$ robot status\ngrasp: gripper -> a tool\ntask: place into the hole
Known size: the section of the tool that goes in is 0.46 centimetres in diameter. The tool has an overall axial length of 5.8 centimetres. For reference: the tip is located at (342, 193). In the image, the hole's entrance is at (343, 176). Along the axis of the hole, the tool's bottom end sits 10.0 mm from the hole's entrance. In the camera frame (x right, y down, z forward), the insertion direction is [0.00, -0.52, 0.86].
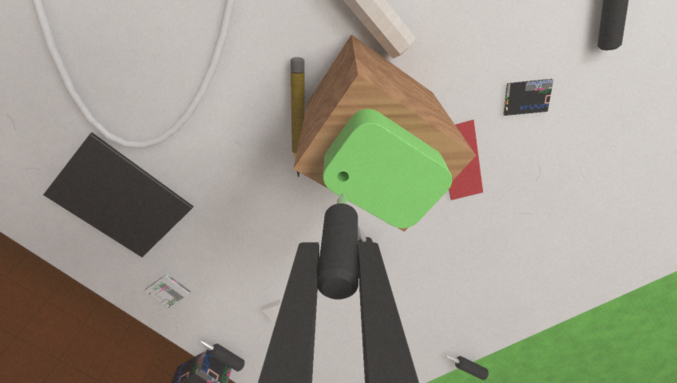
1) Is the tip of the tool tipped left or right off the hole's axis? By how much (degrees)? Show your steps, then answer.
Tip at (342, 193)
50 mm back along its center line: (338, 271)
If it were straight, that would be at (343, 271)
The difference has a component of 5.7 px left
At about 2.99 px/mm, that's 5.7 / 2.99 = 1.9 mm
Its back end leans asin(1.9 / 50) = 2° that way, so its tip points right
So: 2° right
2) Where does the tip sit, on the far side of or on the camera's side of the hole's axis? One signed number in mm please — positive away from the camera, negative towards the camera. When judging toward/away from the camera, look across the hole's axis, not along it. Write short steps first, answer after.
Tip at (342, 193), hole at (343, 176)
Gap along the axis ≈ 10.0 mm
Pushed straight in, it lands at (342, 182)
Its miss has a component of 5.6 px away from the camera
Scale that way ≈ 1.88 px/mm
Offset = 5.6 / 1.88 = 3.0 mm
So: 3.0
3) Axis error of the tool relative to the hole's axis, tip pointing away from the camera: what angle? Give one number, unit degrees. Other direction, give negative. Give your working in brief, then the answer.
If it were straight, the tool would be seen about 31° from end-on
It's seen about 31° from end-on
Its back end leans 31 - 31 = 0°
So: 0
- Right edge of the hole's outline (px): (348, 176)
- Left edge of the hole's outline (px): (337, 176)
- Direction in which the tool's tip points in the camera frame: [0.04, -0.52, 0.86]
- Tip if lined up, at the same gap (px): (343, 187)
